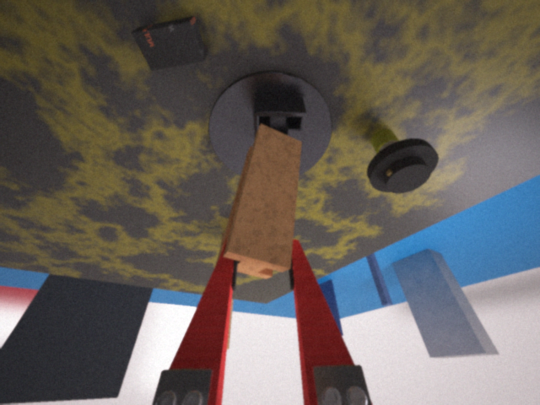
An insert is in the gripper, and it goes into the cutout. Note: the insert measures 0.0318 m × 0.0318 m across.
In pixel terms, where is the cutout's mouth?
(279,136)
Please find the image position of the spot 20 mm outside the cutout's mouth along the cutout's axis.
(280,152)
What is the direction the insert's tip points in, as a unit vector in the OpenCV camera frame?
[0.14, -0.83, 0.53]
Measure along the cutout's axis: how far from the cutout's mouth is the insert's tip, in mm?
14.9 mm
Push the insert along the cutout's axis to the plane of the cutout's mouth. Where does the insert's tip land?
(272,136)
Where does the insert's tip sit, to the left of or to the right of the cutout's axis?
Left
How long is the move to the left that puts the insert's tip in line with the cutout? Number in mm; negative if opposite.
-5.5
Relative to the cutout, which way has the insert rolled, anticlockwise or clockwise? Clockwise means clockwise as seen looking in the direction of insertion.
Clockwise
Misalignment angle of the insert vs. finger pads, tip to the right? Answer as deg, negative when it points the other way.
9
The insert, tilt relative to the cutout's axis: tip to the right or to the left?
Right
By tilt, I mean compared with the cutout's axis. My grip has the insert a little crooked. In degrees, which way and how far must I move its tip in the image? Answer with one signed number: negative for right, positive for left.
10°
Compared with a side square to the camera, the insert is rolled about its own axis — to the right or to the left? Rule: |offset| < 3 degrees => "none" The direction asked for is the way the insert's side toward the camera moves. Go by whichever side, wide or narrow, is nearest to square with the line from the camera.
Right
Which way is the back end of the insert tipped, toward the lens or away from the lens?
Away from the lens
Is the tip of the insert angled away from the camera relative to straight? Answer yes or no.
no
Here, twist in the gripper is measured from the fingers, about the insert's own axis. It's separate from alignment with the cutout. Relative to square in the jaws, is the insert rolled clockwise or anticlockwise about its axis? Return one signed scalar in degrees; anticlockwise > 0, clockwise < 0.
-21
